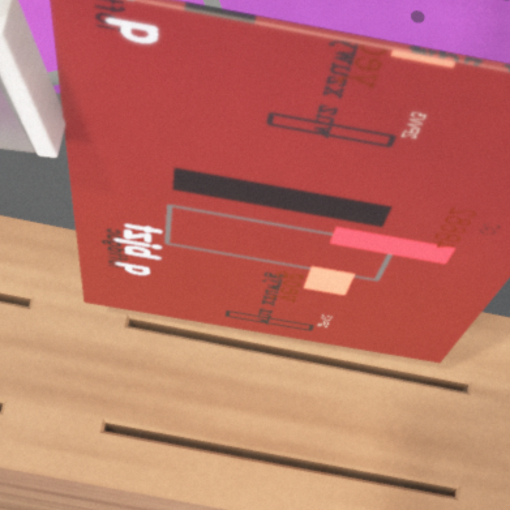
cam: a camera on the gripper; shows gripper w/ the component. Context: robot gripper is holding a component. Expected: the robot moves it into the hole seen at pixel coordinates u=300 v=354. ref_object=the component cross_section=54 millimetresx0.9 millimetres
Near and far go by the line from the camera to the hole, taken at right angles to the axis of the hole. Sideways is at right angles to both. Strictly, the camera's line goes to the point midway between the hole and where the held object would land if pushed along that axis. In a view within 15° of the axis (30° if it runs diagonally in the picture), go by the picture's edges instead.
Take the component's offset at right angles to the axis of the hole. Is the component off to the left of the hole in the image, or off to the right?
It's off to the left.
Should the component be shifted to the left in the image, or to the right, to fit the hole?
It should be shifted to the right.
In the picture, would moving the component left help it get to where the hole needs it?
No
